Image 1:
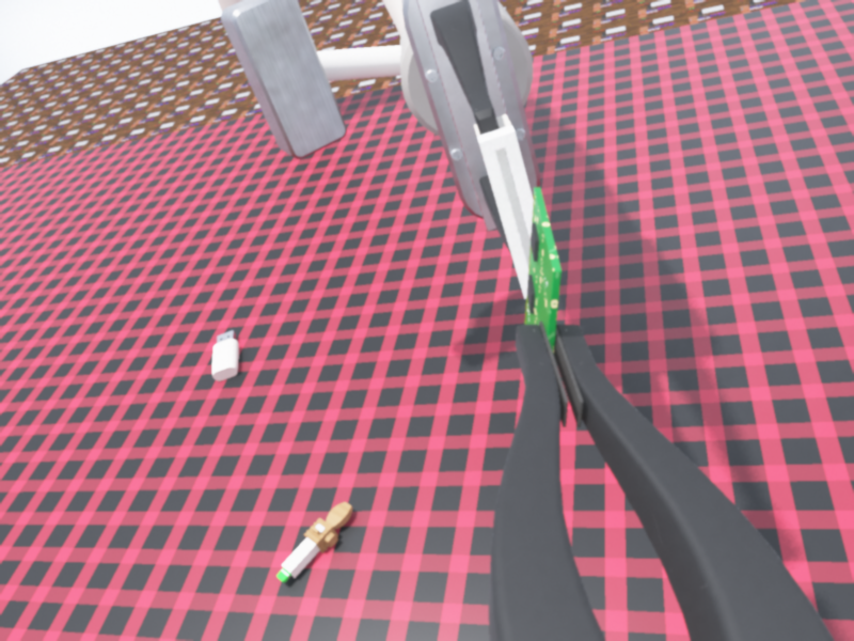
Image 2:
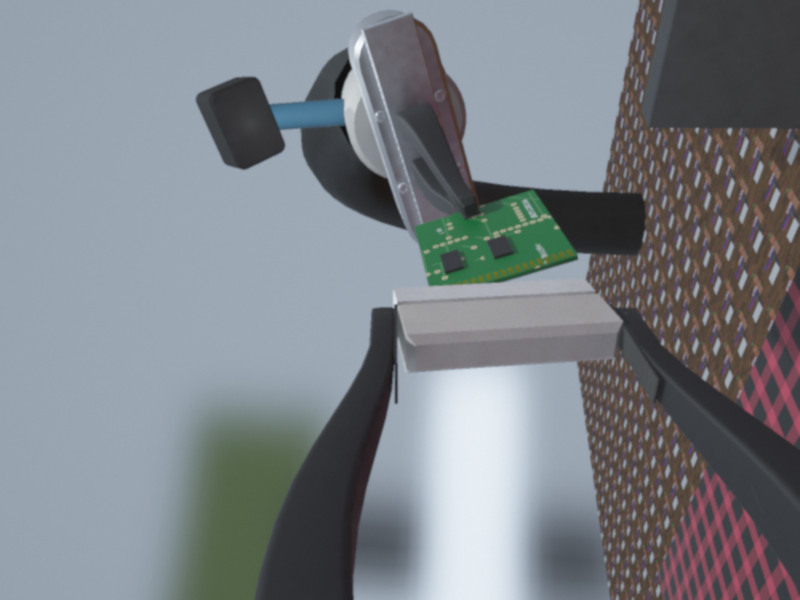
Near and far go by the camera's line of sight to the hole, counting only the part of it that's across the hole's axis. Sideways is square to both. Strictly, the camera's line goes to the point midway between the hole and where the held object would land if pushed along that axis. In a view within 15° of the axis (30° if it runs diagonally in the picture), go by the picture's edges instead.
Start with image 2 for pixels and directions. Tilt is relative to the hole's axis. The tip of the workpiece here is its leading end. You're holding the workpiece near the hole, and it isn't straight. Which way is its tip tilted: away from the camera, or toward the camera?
away
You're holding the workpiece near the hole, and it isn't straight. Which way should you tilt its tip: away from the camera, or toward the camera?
toward
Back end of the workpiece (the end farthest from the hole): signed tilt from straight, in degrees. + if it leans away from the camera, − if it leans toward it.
-2°
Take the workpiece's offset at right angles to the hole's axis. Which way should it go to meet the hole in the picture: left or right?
Left
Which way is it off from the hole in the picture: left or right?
Right
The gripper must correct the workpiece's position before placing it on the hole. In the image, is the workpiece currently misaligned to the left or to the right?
To the right
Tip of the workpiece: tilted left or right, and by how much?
Left by 5°
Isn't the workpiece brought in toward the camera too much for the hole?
No
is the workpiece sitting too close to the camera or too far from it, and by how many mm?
too far from the camera, 3.7 mm
